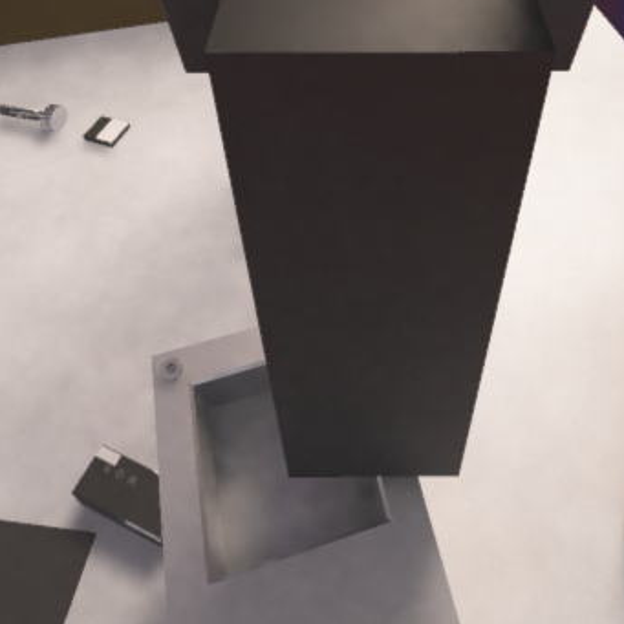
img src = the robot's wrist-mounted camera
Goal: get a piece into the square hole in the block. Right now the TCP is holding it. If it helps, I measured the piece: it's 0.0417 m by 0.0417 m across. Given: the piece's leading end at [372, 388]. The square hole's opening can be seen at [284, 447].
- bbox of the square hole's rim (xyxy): [192, 340, 387, 579]
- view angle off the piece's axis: 24°
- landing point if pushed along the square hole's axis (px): [372, 395]

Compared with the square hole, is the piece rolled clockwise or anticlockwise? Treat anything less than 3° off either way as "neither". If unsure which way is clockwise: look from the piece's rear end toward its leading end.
clockwise

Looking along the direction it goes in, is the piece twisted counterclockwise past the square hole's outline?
No.

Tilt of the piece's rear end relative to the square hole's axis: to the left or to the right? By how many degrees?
left, 1°

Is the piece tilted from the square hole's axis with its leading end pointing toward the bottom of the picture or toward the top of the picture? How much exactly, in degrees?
down, 10°

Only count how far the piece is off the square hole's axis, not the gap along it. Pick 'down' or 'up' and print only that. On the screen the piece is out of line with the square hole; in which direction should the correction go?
down

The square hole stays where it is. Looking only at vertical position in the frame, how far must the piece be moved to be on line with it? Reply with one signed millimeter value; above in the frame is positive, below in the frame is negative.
-12.4 mm
